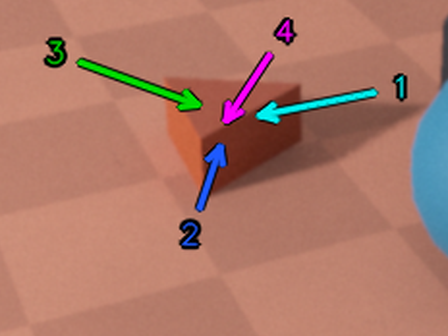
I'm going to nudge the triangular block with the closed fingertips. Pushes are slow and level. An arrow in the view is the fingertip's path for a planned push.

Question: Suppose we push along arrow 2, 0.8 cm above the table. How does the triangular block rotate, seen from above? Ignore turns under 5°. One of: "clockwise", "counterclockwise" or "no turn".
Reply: clockwise
